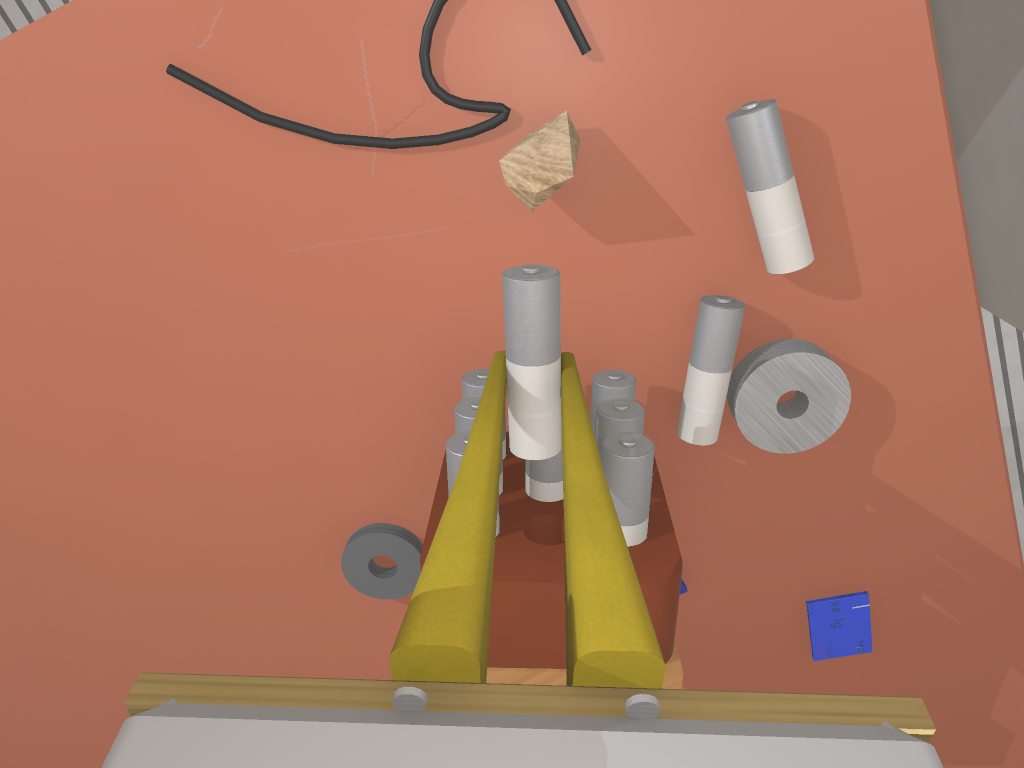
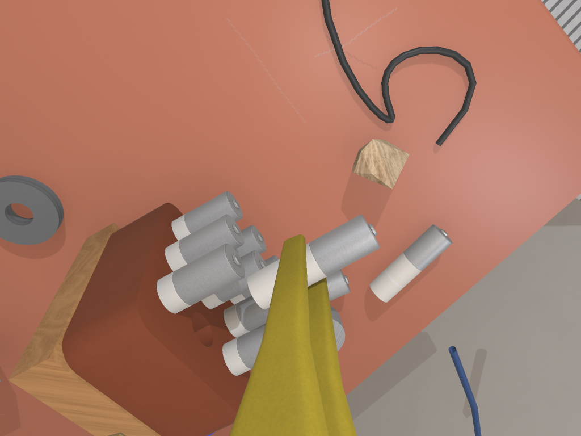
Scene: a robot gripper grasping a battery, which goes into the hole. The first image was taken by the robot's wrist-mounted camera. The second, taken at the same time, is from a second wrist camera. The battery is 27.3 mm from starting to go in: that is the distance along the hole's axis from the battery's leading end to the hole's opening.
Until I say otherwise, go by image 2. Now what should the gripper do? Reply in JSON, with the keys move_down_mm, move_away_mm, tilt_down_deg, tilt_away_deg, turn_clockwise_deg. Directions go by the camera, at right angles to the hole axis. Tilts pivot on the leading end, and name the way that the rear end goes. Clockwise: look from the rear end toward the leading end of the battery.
{"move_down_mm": 3.2, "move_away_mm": 2.3, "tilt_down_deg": 1, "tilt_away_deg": 1, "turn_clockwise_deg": 0}
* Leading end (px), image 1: (535, 447)
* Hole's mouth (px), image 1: (548, 529)
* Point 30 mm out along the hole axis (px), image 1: (549, 439)
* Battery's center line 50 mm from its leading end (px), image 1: (531, 271)
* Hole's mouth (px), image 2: (202, 329)
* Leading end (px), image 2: (256, 292)
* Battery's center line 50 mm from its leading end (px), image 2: (371, 230)
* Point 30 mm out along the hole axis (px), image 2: (267, 296)
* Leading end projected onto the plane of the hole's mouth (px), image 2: (197, 323)
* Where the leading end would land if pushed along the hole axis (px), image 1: (535, 529)
